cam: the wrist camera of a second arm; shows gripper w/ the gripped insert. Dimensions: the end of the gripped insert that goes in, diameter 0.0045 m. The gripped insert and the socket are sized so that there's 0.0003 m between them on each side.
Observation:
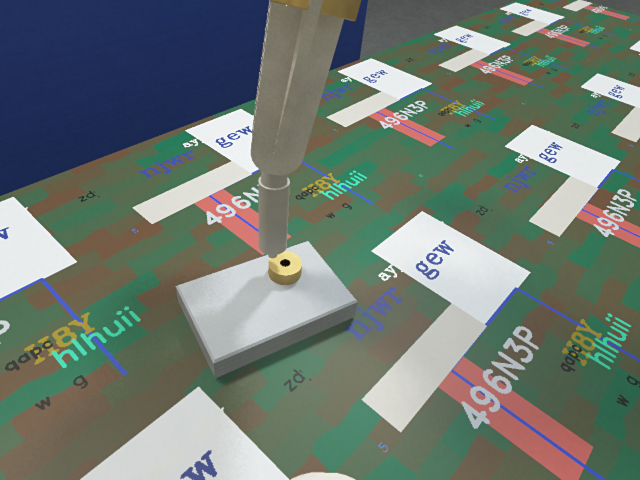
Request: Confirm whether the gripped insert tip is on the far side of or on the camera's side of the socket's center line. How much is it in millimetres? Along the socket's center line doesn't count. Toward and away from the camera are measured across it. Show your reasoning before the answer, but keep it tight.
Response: Tip at (272, 255), socket at (285, 262)
Gap along the axis ≈ 4.5 mm
Pushed straight in, it lands at (272, 262)
Its miss has a component of 0.4 px away from the camera
Scale that way ≈ 1.49 px/mm
Offset = 0.4 / 1.49 = 0.3 mm
Final answer: 0.3 mm to the far side

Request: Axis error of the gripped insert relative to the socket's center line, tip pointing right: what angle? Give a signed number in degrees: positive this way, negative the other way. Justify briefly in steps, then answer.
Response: Tip at (272, 255)
30 mm back along its center line: (273, 203)
If it were straight, that would be at (273, 205)
The difference has a component of 0.3 px left
At about 2.33 px/mm, that's 0.3 / 2.33 = 0.1 mm
Its back end leans asin(0.1 / 30) = 0° that way
Final answer: 0

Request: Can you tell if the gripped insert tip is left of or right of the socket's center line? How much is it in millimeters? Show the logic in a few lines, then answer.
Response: Tip at (272, 255), socket at (285, 262)
Gap along the axis ≈ 4.5 mm
Pushed straight in, it lands at (272, 262)
Its miss has a component of 13.0 px left
Scale that way ≈ 2.09 px/mm
Offset = 13.0 / 2.09 = 6.2 mm
Final answer: 6.2 mm left

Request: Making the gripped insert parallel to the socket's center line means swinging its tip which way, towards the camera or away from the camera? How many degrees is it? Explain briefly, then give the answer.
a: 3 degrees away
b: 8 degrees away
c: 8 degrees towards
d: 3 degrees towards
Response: If it were straight, the gripped insert would be seen about 45° from end-on
It's seen about 48° from end-on
Its back end leans 48 - 45 = 3° away from the camera, so its tip points towards the camera
Final answer: a
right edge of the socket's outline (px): (290, 263)
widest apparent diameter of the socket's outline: 11 px
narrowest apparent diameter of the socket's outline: 8 px
